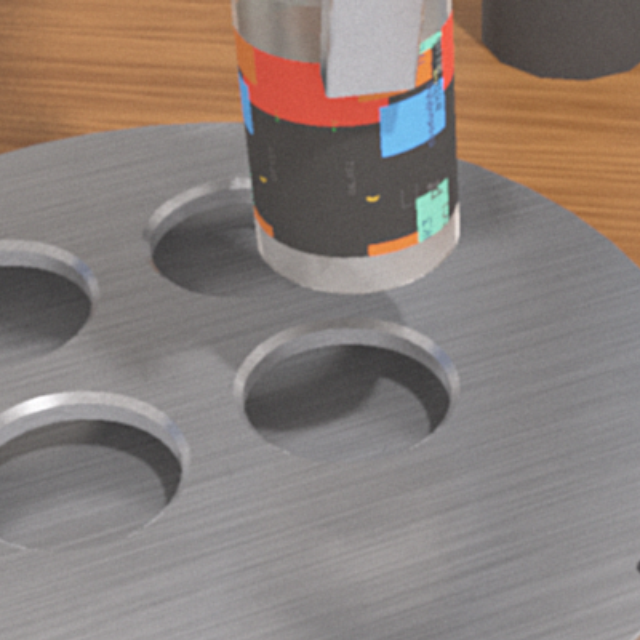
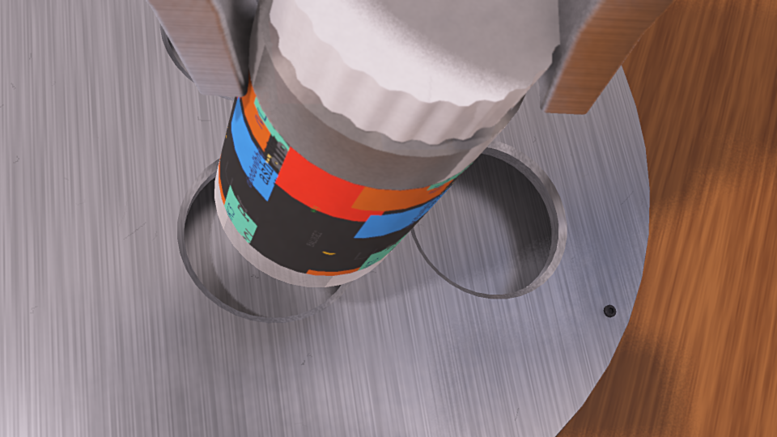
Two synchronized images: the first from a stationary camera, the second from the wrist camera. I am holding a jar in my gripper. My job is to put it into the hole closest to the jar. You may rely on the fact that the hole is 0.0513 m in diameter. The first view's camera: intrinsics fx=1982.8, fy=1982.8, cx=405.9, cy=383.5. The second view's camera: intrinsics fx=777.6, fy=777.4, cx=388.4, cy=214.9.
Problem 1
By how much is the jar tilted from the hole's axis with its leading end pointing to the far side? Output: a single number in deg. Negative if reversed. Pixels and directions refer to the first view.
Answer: -1.5
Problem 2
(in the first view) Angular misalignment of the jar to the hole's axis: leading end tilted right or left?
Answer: right
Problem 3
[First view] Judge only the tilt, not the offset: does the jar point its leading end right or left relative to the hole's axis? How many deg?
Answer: 2.2° right
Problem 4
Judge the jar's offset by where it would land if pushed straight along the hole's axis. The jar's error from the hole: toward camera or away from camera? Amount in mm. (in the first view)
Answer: Away from camera, 5 mm.
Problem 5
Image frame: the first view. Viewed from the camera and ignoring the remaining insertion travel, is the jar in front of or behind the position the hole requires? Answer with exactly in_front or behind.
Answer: behind
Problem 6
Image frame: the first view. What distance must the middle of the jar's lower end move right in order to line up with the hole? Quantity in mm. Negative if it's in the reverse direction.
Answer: -4
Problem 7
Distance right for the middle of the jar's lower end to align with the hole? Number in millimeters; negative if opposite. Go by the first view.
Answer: -4
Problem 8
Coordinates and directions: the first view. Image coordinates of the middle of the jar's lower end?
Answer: (358, 239)
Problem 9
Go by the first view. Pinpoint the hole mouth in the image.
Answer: (346, 386)
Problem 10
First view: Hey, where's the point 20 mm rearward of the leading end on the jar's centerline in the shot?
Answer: (353, 166)
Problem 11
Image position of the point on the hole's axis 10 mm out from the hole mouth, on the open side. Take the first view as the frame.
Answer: (345, 355)
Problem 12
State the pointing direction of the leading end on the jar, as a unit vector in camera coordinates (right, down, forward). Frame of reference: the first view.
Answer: [0.05, 0.78, 0.62]
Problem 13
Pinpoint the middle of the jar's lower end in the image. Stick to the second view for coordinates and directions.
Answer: (310, 198)
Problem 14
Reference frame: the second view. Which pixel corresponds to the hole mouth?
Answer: (273, 231)
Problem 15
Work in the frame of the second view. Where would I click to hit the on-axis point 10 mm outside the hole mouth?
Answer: (278, 219)
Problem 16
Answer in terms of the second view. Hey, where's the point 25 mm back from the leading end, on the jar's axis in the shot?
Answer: (334, 154)
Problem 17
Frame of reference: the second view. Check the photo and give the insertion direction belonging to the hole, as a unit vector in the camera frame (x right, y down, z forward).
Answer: [-0.27, 0.34, 0.90]
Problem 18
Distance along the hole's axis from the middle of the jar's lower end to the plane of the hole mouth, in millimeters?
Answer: 40 mm
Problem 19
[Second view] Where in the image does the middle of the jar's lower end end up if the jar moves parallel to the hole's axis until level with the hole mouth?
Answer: (286, 247)
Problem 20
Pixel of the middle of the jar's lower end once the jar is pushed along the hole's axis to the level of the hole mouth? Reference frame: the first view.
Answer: (362, 373)
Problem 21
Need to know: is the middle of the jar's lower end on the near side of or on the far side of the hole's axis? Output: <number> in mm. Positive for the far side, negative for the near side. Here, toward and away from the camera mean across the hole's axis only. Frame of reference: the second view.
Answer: -3
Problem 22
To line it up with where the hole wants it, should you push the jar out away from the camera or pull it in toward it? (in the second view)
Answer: Push out
